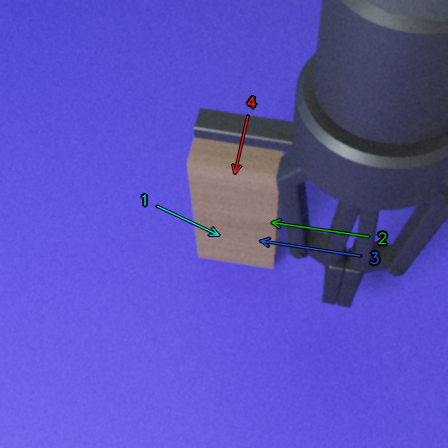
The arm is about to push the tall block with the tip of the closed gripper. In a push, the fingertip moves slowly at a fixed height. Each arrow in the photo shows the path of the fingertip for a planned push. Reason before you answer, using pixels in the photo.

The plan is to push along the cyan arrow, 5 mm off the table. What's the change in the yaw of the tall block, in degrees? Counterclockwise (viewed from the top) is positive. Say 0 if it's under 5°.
Center of mass: [237, 206]
Path: [157, 206] to [218, 235]
The line of the push goes through the center of mass.
That leaves almost no lever to turn it.
Answer: 0
